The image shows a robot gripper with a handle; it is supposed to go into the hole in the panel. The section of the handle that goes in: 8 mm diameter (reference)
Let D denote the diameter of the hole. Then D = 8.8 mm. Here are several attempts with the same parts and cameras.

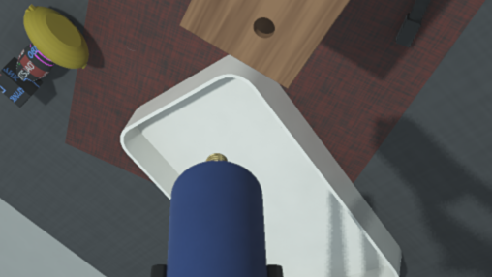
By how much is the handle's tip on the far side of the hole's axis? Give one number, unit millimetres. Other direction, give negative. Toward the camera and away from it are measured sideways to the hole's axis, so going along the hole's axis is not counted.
19.3

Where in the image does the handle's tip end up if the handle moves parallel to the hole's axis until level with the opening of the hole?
[257, 71]

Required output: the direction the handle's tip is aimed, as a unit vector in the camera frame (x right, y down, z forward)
[0.00, -0.61, 0.79]

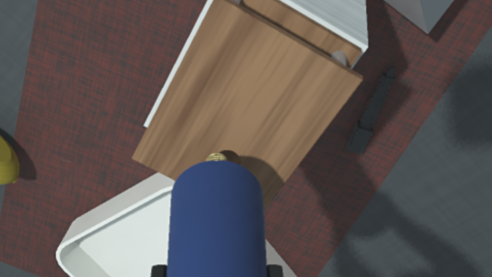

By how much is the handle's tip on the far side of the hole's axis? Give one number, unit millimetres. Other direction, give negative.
0.9

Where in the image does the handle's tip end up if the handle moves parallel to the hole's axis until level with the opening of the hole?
[217, 159]

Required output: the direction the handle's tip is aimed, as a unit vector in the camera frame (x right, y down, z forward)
[0.00, -0.61, 0.79]

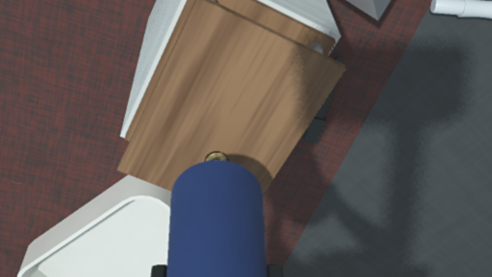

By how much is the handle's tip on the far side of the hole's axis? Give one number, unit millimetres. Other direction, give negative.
0.0

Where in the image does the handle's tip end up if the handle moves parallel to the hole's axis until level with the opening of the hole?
[216, 161]

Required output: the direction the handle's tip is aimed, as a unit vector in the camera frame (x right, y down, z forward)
[0.00, -0.61, 0.79]

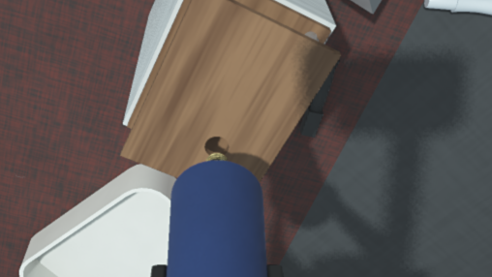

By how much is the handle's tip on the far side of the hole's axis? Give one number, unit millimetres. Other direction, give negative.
0.1

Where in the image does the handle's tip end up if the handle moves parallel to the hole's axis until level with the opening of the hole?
[216, 147]

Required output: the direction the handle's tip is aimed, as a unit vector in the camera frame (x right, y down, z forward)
[0.00, -0.61, 0.79]

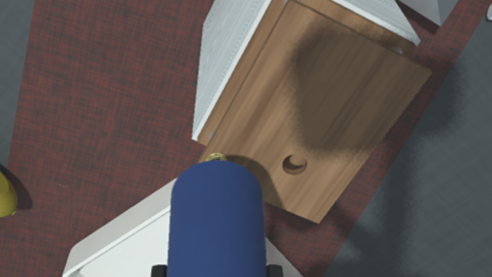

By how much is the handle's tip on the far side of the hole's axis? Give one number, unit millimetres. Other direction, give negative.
-3.3

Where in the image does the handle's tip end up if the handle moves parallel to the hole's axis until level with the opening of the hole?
[216, 161]

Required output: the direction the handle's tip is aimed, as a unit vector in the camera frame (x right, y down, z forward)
[0.00, -0.61, 0.79]

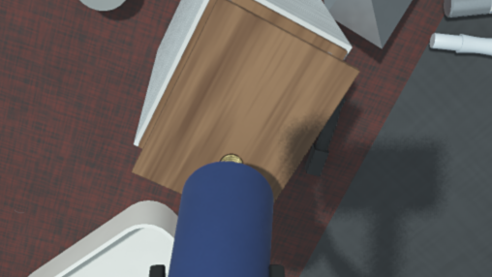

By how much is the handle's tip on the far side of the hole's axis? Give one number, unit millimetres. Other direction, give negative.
-1.4

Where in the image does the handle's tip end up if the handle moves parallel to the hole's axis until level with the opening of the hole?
[231, 161]

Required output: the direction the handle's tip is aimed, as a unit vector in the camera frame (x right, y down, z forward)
[0.08, -0.60, 0.80]

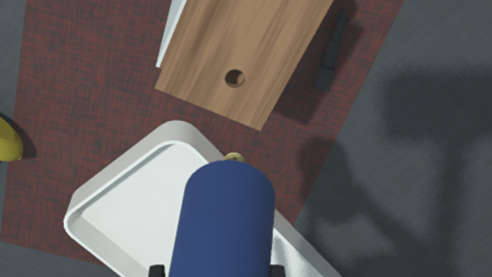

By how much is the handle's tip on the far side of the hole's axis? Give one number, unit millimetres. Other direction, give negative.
0.3

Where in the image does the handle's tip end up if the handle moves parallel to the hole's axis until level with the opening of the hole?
[235, 79]

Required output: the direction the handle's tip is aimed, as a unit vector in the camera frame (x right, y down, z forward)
[0.09, -0.61, 0.78]

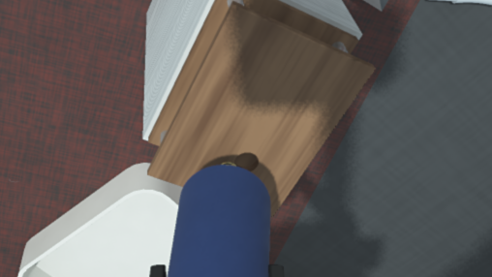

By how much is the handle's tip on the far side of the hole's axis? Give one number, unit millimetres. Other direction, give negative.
0.5

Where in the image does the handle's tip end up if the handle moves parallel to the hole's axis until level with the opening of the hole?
[227, 167]

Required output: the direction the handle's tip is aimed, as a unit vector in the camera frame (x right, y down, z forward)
[0.06, -0.56, 0.83]
